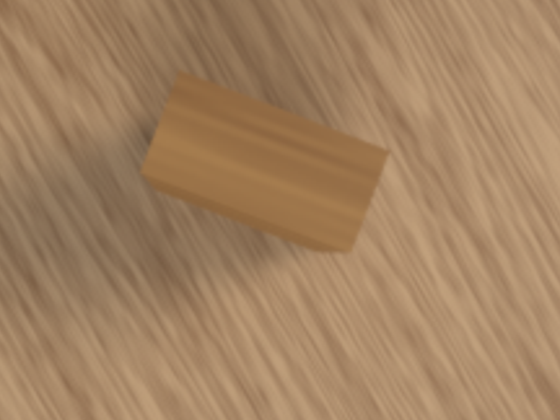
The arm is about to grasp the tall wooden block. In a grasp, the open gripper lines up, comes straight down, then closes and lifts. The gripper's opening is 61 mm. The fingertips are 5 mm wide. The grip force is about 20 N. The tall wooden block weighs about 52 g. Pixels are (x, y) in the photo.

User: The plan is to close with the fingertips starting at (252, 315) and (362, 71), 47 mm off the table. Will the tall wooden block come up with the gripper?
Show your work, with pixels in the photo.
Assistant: Way in: clear.
The fingers overlap it by 42 mm from their tips.
Width at the pads: 21 mm
Once gripped, the pads press on it head-on.
Weight: about 52 g
Center of mass: (257, 173), 12 mm horizontally from the middle of where it's gripped
The pads can hold that.
Answer: Yes
